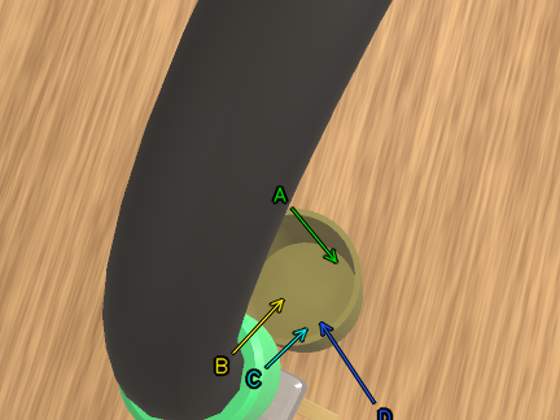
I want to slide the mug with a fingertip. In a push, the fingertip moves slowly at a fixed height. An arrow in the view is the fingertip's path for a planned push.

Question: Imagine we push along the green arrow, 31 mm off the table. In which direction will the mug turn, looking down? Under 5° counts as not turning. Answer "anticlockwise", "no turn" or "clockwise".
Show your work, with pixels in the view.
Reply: The push goes from (292, 208) to (335, 261).
In the view, it goes mostly down.
The center of mass is at (293, 280).
The push's line passes right of the center of mass.
Pushing down, right of the center of mass, turns it clockwise.
Answer: clockwise
